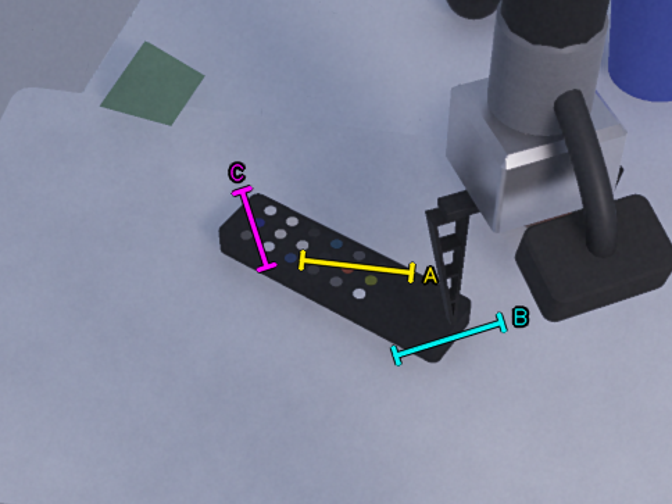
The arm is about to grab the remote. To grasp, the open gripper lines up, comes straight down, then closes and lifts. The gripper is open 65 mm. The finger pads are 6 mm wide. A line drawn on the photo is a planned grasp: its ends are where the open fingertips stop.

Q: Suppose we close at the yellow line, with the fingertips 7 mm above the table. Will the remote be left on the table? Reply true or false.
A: true
